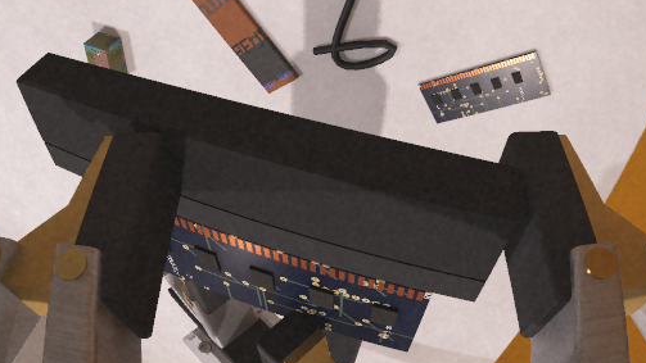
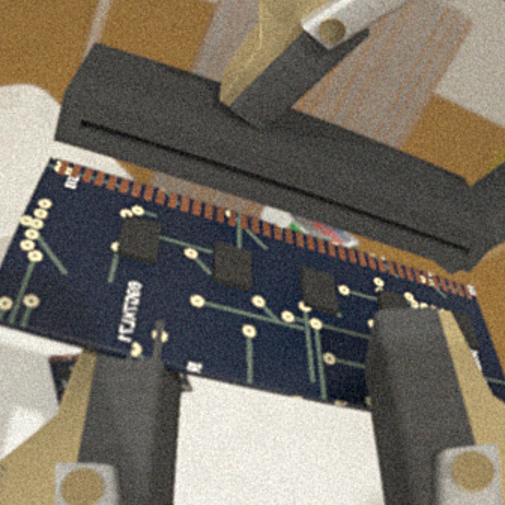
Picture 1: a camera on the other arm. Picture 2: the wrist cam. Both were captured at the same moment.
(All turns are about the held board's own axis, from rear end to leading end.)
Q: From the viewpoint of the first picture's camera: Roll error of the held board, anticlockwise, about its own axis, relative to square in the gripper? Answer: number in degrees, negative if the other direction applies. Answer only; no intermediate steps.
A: 25
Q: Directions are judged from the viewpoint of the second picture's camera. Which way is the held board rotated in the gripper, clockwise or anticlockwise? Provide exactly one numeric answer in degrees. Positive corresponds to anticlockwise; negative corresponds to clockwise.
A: -25
